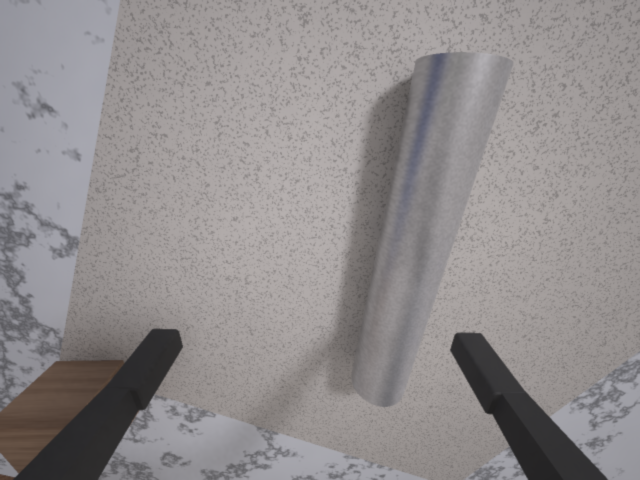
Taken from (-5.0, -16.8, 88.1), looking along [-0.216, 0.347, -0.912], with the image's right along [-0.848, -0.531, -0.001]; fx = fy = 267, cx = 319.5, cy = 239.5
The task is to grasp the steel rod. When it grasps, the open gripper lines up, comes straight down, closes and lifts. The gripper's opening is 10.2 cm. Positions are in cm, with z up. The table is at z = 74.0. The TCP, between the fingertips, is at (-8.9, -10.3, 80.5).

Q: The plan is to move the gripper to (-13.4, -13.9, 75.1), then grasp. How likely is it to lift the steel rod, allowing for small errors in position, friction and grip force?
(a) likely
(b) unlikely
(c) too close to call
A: a
